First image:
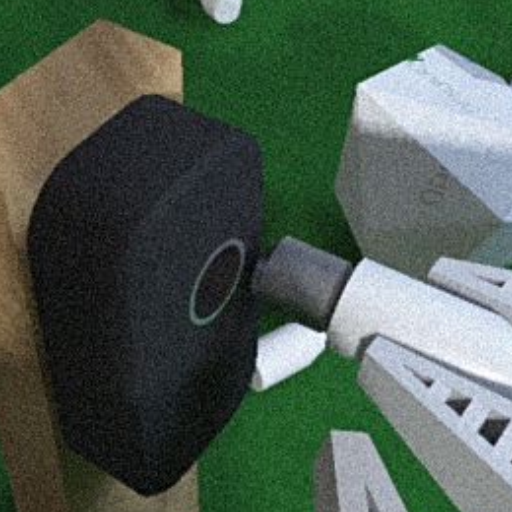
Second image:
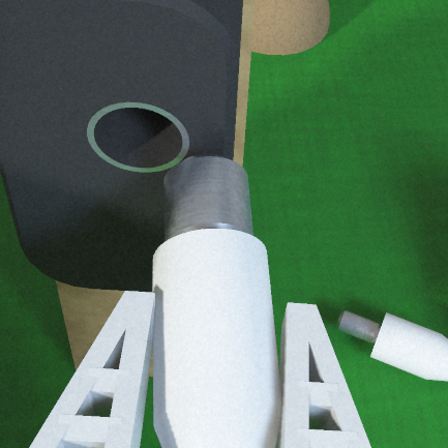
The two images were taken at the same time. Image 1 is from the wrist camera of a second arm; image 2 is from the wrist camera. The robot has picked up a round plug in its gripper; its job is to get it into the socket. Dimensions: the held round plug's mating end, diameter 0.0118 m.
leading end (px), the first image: [263, 266]
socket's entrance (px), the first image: [217, 281]
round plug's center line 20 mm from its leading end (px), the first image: [382, 319]
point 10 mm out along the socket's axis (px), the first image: [274, 311]
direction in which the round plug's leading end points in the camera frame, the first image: [-0.87, -0.39, 0.31]
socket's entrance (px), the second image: [138, 138]
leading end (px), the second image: [205, 171]
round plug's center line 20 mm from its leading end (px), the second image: [212, 299]
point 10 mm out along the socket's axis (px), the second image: [127, 194]
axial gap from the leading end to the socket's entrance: 2 mm
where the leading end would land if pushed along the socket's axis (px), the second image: [206, 161]
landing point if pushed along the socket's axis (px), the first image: [252, 260]

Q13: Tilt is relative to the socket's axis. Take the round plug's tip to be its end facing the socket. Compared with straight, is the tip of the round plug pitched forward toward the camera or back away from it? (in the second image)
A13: The tip is pitched forward toward the camera.

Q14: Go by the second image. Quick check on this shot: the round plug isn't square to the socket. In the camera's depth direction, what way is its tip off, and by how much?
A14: Toward the camera, 5°

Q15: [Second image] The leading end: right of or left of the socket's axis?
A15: right

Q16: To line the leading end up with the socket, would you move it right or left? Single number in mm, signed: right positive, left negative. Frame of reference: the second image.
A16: -10

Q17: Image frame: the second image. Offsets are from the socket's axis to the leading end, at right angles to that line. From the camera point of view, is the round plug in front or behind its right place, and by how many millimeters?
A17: Behind, 3 mm

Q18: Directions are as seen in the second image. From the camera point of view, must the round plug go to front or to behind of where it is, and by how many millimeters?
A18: To front, 3 mm

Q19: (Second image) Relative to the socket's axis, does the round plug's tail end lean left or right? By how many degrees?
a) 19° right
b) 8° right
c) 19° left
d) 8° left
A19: b

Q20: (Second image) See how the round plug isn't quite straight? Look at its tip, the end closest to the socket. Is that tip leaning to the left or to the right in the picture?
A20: Left

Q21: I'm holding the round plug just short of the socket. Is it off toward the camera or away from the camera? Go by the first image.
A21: It's off away from the camera.

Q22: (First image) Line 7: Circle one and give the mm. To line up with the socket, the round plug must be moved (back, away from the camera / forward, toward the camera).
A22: Forward, toward the camera, 9 mm
